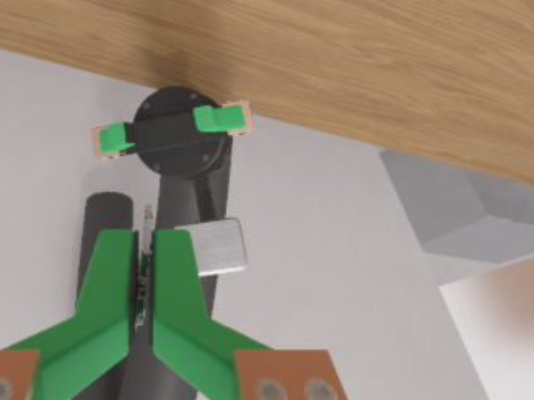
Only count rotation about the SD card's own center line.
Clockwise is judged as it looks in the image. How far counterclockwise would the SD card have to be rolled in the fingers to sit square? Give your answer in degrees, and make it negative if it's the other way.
6

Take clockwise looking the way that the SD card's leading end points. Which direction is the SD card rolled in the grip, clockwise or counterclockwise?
Clockwise

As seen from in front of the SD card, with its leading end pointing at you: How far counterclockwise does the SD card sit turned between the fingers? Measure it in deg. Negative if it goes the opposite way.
6
